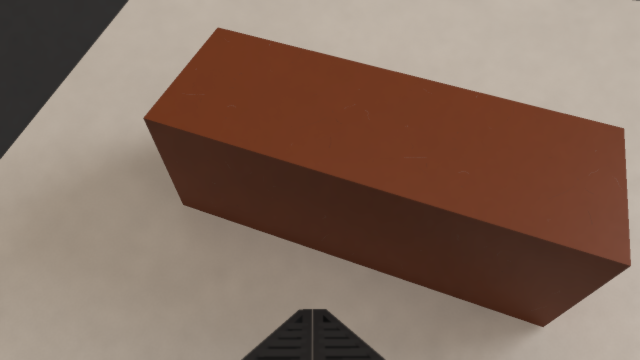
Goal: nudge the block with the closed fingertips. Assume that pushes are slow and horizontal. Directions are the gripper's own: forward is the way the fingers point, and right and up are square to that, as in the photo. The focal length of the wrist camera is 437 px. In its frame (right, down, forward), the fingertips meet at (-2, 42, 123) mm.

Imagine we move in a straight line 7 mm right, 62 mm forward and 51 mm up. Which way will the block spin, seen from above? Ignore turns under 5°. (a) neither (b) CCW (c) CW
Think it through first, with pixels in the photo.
The push goes from (312, 327) to (329, 118).
In the photo, it goes mostly up.
The center of mass is at (374, 171). Projected to the push's height, it's at (377, 156).
The push's line passes left of the center of mass.
Pushing up, left of the center of mass, turns it clockwise.
Answer: c

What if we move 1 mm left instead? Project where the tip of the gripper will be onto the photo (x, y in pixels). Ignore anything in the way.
(309, 327)

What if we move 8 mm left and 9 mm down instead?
(284, 355)

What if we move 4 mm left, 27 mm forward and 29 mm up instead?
(299, 199)

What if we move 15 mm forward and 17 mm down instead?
(312, 344)

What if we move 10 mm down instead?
(312, 357)

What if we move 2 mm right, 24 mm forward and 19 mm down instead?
(319, 334)
